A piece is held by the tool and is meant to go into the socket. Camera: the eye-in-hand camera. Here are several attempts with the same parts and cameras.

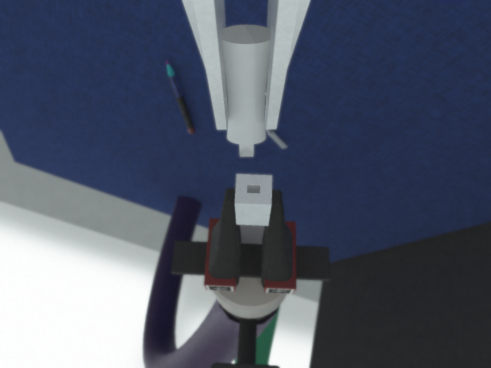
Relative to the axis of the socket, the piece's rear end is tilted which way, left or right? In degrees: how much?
0°

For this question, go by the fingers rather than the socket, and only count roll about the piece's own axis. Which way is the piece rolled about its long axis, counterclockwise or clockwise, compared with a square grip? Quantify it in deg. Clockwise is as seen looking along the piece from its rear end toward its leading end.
0°

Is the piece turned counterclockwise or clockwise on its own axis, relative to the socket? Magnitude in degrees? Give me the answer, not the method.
counterclockwise, 3°

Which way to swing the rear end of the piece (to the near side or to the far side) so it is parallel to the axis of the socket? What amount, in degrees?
0°

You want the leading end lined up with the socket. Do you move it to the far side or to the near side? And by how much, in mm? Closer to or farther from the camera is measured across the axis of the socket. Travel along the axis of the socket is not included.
near side, 1.0 mm

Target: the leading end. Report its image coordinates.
(246, 153)

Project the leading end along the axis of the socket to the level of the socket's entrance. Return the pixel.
(246, 186)

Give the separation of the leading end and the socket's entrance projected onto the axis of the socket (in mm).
23.8 mm

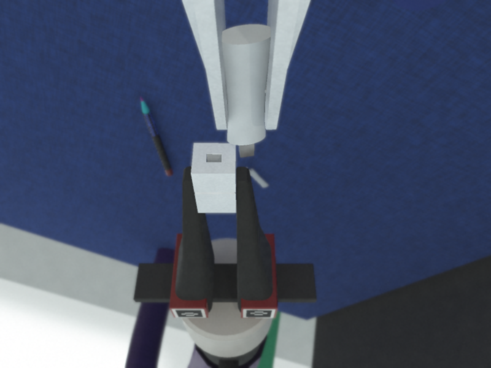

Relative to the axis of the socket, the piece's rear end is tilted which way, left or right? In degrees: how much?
left, 1°

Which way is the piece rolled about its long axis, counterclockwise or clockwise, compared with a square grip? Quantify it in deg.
counterclockwise, 9°

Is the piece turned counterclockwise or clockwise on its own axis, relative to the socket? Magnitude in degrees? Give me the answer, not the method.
counterclockwise, 9°

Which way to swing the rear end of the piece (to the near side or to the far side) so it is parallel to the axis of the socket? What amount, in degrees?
far side, 9°

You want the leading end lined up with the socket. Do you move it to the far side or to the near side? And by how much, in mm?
near side, 1.1 mm

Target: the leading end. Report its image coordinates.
(246, 153)

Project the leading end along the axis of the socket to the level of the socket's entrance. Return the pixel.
(246, 153)

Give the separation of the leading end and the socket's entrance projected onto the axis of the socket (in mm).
0.4 mm

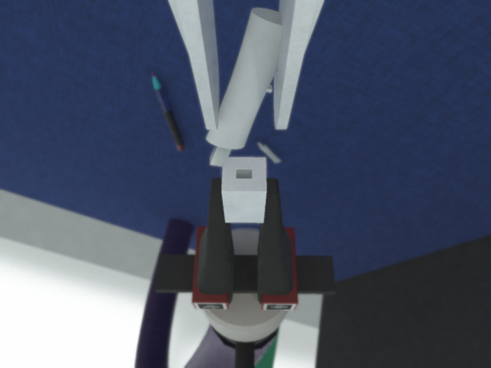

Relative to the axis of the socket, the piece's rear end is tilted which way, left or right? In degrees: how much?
right, 19°

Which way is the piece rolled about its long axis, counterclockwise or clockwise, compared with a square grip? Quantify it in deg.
counterclockwise, 3°

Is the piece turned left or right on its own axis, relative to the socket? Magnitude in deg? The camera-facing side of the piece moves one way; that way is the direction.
right, 2°

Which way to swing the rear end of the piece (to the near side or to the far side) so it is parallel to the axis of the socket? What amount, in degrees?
near side, 8°

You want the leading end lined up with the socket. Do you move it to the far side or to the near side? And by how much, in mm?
near side, 3.3 mm

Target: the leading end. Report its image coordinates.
(216, 162)

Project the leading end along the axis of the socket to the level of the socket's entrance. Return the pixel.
(217, 165)

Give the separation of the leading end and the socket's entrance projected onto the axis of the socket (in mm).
1.6 mm

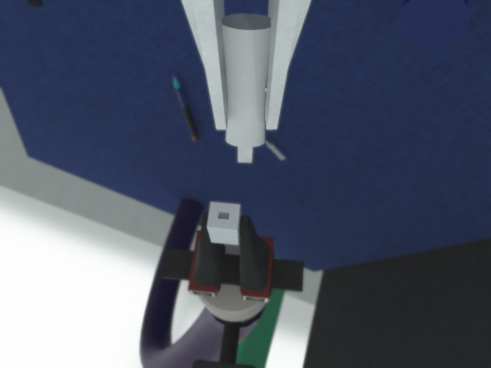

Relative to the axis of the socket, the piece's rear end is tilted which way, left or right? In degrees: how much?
right, 2°

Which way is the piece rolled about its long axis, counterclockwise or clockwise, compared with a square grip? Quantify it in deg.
clockwise, 2°

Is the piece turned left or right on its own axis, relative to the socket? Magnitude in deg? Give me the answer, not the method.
right, 4°

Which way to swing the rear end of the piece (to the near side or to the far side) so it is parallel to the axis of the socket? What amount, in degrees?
near side, 6°

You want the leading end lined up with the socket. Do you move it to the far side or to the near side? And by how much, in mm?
far side, 2.6 mm

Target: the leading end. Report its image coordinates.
(245, 159)

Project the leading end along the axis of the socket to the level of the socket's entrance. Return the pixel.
(245, 219)

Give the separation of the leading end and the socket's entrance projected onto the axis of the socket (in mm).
53.0 mm

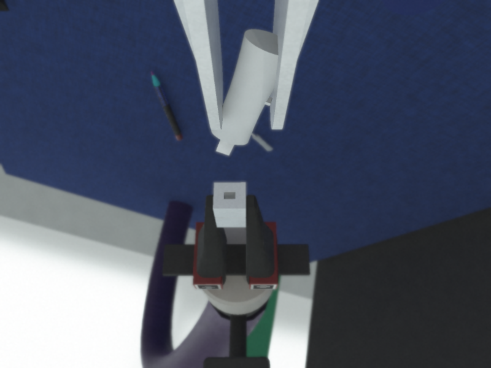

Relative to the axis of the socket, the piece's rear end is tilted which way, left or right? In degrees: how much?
right, 14°

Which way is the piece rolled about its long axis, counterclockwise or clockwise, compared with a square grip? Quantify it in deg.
clockwise, 14°

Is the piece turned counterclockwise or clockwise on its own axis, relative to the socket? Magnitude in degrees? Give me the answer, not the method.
clockwise, 13°

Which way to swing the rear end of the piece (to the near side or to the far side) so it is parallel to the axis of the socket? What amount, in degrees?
far side, 4°

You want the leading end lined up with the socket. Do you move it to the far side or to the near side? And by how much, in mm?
far side, 3.0 mm

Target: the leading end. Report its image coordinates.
(223, 149)

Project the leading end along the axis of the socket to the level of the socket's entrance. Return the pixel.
(229, 202)

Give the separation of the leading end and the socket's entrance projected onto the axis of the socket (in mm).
41.5 mm
